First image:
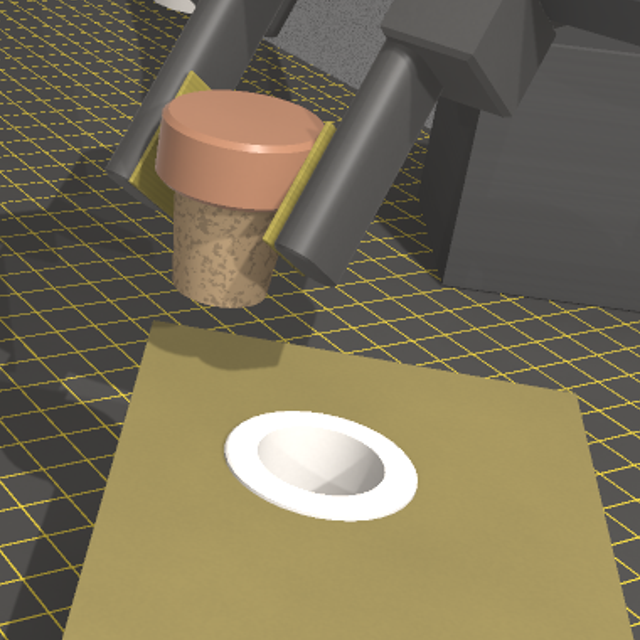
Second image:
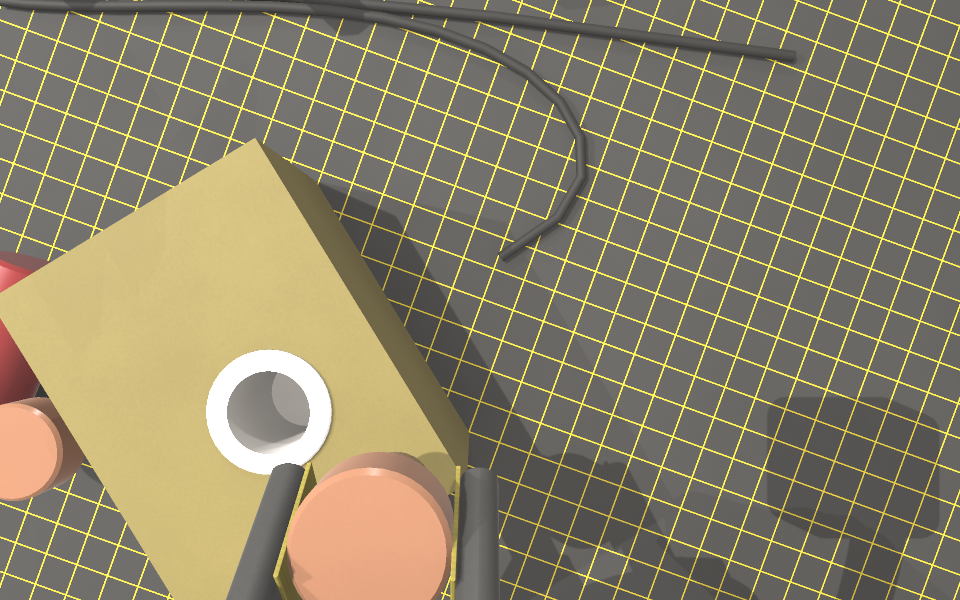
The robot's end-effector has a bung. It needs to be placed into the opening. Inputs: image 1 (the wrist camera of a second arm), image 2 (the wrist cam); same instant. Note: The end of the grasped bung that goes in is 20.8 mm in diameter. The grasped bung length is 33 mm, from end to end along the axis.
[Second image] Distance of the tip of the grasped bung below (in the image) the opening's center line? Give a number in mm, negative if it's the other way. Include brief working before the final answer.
Leading end at (395, 488), opening at (268, 412)
Gap along the axis ≈ 14.0 mm
Pushed straight in, it lands at (403, 470)
Its miss has a component of 57.9 px toward the bottom of the picture
Scale that way ≈ 3.91 px/mm
Offset = 57.9 / 3.91 = 14.8 mm
So: 14.8

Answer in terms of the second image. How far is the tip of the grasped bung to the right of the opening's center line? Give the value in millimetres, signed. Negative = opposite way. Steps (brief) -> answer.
Leading end at (395, 488), opening at (268, 412)
Gap along the axis ≈ 14.0 mm
Pushed straight in, it lands at (403, 470)
Its miss has a component of 135.0 px to the right
Scale that way ≈ 3.92 px/mm
Offset = 135.0 / 3.92 = 34.4 mm
So: 34.4

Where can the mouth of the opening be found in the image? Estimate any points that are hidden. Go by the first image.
(320, 459)

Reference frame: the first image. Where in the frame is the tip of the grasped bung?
(219, 286)

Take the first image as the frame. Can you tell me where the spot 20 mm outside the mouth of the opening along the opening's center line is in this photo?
(341, 354)

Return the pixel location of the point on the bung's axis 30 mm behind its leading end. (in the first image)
(243, 132)

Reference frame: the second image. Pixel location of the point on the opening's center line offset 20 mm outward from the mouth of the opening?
(235, 431)

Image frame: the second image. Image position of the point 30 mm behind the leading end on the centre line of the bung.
(371, 545)

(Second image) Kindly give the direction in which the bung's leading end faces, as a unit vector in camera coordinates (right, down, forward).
[0.00, -0.01, 1.00]

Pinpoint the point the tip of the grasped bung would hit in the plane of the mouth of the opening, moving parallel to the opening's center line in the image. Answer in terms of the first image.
(208, 353)
